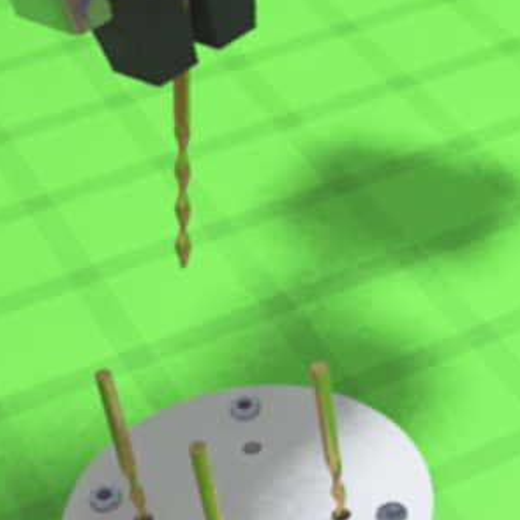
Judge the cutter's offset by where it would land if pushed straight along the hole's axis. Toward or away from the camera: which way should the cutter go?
Toward the camera

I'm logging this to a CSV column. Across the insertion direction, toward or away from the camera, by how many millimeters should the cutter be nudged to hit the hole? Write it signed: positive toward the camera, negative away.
8

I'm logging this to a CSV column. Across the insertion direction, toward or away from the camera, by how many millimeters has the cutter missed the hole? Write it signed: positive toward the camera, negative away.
-8

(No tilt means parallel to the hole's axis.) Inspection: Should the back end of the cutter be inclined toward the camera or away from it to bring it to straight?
The back end should be inclined 9° toward the camera.

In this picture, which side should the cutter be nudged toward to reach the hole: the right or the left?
It should be nudged toward the right.

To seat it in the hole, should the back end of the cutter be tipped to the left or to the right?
left

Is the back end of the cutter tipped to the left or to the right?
right

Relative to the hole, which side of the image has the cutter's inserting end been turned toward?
Left
